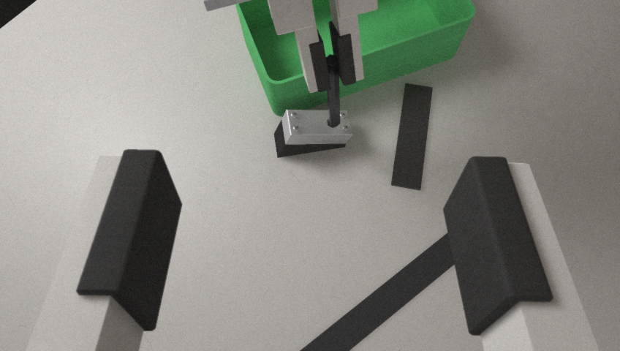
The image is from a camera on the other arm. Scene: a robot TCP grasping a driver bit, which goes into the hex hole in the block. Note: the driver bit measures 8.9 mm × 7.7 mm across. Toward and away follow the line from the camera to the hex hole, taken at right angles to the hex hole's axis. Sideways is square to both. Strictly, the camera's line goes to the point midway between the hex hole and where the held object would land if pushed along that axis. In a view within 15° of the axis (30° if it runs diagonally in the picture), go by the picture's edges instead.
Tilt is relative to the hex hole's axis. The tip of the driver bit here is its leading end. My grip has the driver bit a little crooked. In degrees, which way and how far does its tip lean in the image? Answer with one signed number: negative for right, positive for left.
-16.7°
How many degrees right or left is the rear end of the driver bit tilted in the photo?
16.7° left.
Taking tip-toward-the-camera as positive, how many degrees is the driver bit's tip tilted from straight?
-14.0 degrees
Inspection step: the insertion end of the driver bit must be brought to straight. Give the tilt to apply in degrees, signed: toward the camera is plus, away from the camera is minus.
14.0°
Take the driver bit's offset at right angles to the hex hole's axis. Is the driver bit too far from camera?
No
